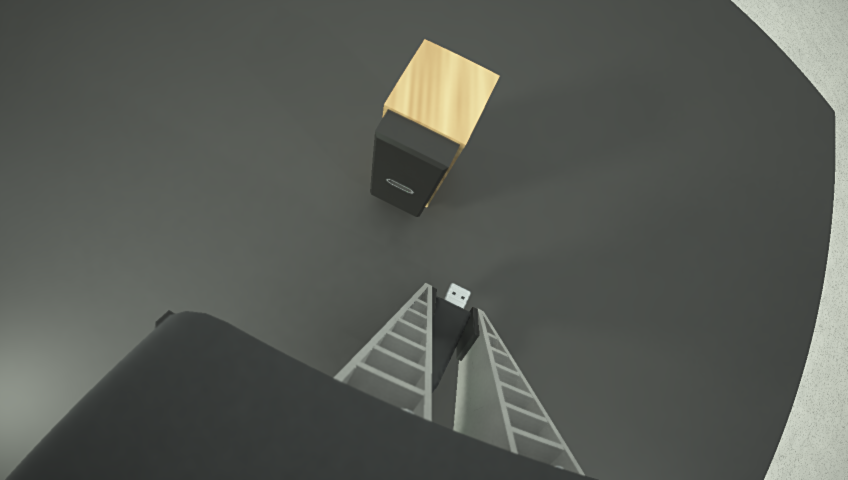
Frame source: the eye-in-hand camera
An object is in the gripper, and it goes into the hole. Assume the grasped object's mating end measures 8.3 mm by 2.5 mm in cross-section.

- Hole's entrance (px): (399, 186)
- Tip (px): (461, 287)
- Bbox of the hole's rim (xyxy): [388, 179, 411, 192]
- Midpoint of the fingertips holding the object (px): (446, 310)
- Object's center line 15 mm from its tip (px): (444, 324)
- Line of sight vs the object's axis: 81°
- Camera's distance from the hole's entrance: 14.6 cm
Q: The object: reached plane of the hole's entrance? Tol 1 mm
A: No
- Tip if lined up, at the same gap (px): (373, 236)
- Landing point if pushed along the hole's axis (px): (482, 240)
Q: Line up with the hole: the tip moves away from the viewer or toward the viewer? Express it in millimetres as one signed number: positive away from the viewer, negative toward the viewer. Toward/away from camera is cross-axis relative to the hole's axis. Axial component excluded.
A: -17.1
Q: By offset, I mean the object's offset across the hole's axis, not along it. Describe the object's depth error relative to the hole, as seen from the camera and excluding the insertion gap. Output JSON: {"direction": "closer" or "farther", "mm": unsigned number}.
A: {"direction": "farther", "mm": 17.1}
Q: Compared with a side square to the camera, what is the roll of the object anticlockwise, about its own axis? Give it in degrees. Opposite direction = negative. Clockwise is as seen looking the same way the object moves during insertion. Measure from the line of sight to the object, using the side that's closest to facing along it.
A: -13
